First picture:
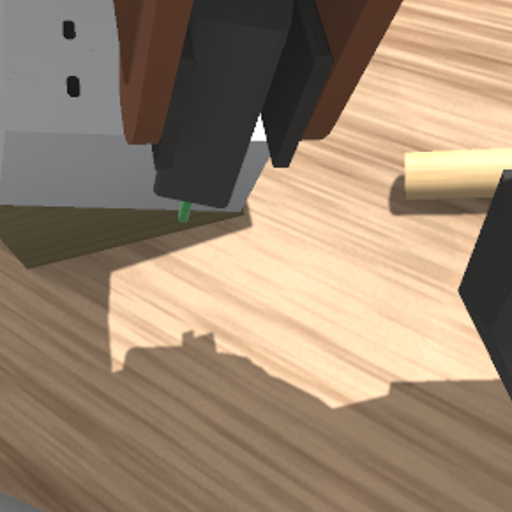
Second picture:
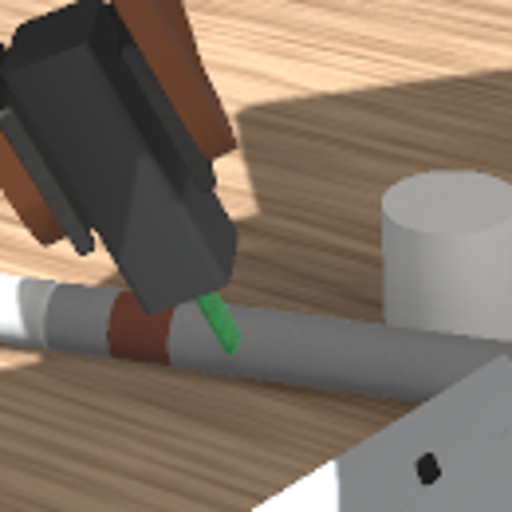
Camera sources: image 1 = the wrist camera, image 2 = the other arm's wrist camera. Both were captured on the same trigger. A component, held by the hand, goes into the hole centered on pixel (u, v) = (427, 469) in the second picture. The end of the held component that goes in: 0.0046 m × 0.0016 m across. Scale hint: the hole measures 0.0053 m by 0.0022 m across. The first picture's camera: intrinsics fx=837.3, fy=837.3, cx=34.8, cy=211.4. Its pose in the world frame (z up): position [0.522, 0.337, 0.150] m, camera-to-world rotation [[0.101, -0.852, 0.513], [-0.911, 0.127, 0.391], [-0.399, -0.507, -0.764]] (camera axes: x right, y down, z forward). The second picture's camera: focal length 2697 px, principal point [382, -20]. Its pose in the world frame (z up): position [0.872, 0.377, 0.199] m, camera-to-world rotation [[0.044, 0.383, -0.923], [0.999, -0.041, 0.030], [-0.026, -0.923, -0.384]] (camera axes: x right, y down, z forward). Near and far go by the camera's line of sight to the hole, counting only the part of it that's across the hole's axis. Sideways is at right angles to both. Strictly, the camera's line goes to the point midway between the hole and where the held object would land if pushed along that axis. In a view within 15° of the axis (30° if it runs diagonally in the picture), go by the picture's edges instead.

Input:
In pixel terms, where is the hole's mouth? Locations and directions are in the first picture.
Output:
[73, 86]

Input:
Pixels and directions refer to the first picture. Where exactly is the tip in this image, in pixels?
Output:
[184, 211]

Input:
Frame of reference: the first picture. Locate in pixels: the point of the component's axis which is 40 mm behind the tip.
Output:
[234, 26]

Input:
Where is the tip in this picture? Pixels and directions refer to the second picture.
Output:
[233, 343]

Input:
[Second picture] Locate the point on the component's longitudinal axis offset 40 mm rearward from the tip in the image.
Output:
[75, 74]

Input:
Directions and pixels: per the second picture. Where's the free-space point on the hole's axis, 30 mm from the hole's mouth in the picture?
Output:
[284, 270]

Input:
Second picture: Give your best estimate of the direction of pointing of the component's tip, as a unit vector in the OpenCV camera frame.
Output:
[0.42, 0.81, 0.41]

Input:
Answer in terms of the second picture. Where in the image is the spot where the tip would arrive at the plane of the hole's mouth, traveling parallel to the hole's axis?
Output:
[265, 386]

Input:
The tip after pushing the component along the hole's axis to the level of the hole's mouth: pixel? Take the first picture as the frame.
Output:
[173, 236]

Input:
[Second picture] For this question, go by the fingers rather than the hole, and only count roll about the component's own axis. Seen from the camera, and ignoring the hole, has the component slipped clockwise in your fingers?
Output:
Yes

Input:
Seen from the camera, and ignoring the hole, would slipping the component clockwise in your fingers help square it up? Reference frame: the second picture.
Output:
No

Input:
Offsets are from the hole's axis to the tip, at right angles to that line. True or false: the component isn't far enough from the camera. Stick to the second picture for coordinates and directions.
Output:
False

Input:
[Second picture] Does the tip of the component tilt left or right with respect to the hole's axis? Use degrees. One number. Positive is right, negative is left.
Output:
-5

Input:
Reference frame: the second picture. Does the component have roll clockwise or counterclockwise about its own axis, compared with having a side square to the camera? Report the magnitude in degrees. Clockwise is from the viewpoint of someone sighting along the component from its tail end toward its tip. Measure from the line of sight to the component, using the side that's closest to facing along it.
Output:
Unclear from this view: probably between 51 deg clockwise and 12 deg clockwise. A closer look or another angle would help.

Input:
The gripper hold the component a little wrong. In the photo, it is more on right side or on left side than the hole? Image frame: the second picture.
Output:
Left side

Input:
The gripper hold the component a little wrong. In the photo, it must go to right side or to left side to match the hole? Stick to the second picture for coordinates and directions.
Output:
Right side
